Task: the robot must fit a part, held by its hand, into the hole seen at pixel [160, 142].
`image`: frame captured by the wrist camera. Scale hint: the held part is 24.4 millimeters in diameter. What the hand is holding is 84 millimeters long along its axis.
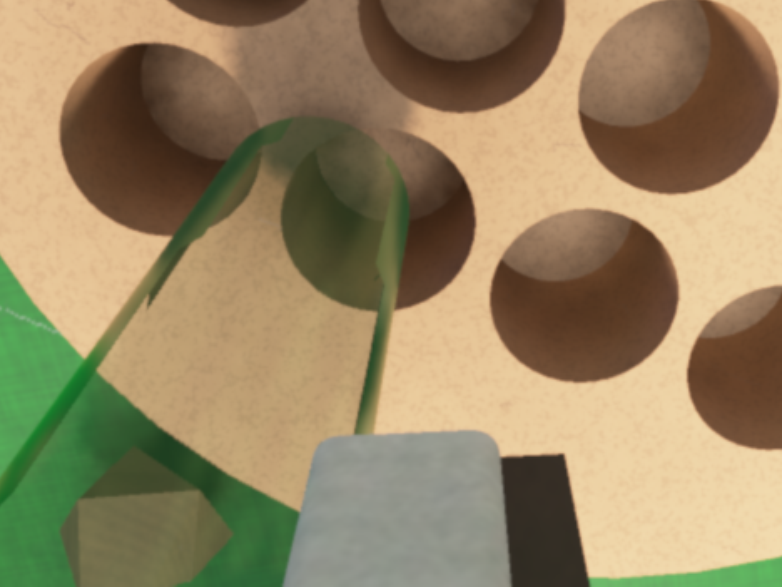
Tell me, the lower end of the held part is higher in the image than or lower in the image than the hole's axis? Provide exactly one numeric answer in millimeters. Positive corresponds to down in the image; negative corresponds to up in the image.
5.7

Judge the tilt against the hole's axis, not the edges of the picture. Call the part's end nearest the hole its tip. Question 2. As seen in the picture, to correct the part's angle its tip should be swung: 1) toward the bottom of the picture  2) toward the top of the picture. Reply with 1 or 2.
1

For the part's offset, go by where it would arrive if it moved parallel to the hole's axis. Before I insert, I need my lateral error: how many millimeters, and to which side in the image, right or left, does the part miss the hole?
21.7 mm, right

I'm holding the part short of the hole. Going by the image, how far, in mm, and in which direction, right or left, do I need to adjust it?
21.7 mm, left

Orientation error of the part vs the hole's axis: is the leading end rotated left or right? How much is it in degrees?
1° right

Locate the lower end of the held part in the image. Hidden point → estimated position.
[314, 206]

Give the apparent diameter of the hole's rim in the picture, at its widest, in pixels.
207

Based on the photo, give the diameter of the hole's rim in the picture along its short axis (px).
187

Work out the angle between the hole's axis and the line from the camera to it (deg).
22

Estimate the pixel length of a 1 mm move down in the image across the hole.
7.2

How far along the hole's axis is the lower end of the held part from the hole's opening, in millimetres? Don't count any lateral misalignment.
10.1 mm

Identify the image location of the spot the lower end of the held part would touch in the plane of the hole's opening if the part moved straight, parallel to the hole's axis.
[323, 182]
